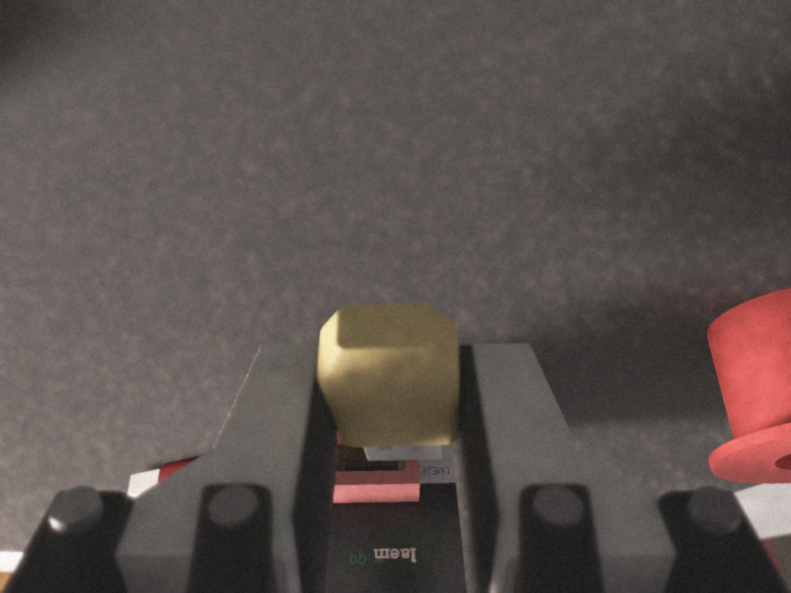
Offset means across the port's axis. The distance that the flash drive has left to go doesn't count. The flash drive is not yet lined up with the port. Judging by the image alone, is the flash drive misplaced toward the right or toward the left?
Toward the right
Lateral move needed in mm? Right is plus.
-6.3 mm
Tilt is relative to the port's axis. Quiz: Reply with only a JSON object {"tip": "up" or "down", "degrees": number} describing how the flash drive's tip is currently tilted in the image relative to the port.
{"tip": "down", "degrees": 5}
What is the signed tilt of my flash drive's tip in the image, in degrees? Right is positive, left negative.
3°
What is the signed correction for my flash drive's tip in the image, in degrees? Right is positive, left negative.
-3°
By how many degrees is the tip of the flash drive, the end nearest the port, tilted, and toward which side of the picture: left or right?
3° to the right
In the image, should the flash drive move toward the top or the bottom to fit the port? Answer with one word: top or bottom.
top
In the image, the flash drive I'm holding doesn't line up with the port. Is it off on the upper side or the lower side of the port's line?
lower
